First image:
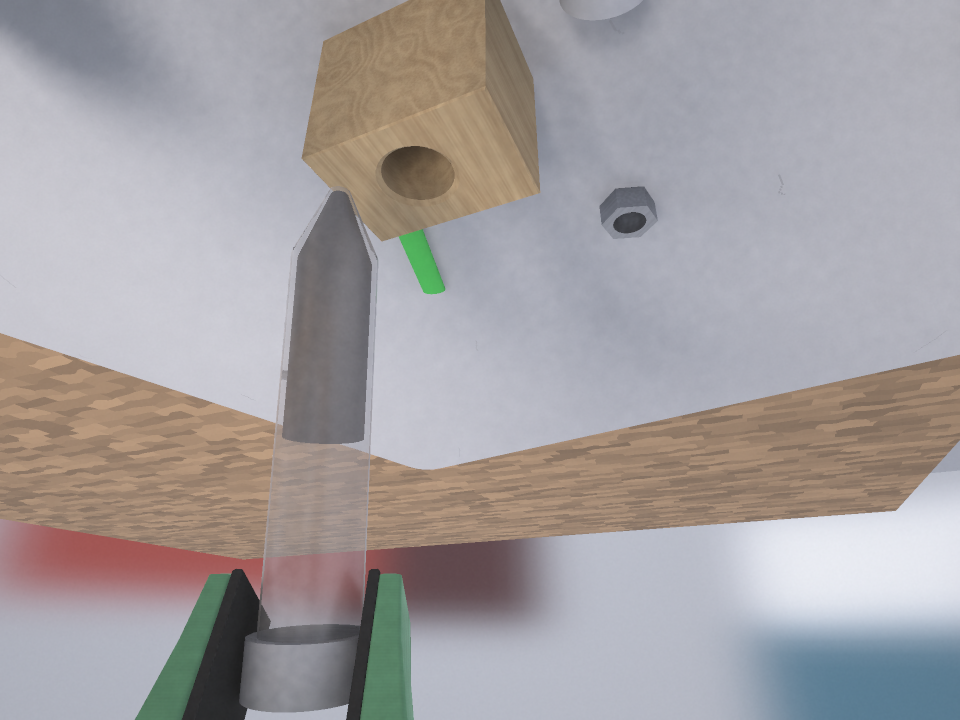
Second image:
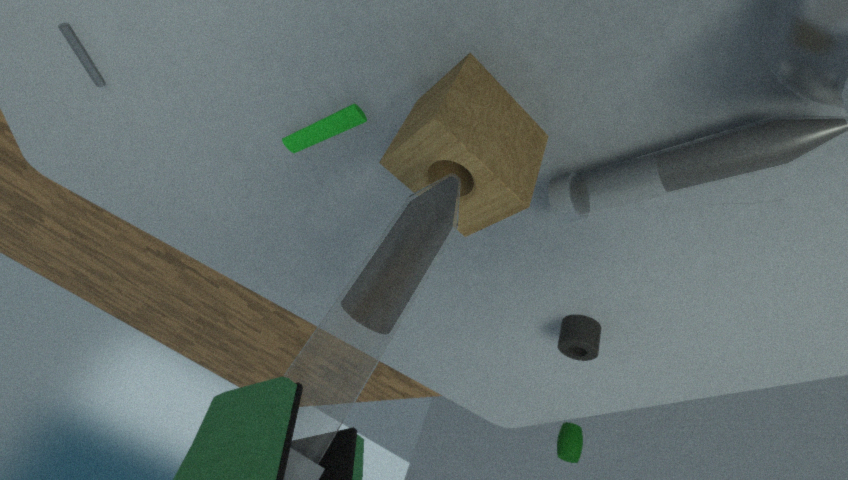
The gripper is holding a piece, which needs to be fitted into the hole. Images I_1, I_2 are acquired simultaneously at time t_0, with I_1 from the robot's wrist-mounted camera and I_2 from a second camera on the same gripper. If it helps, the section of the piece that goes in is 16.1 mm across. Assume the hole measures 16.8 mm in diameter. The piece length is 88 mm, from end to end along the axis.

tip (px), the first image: [339, 192]
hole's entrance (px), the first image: [417, 178]
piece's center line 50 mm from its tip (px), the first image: [323, 447]
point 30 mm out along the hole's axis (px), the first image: [410, 288]
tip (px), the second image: [454, 178]
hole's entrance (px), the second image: [449, 181]
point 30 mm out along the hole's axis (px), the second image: [419, 247]
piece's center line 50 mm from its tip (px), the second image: [361, 323]
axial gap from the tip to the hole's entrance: 15.8 mm
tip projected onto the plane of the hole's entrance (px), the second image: [469, 145]
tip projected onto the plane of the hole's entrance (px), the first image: [348, 133]
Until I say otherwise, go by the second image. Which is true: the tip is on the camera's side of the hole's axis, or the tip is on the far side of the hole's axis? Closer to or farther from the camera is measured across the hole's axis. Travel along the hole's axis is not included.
camera's side
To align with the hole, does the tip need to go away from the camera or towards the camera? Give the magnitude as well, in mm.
away, 18.4 mm
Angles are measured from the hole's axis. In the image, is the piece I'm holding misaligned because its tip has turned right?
Yes
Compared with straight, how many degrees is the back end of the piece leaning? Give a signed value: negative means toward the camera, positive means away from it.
+6.9°
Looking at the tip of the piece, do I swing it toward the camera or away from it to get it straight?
Away
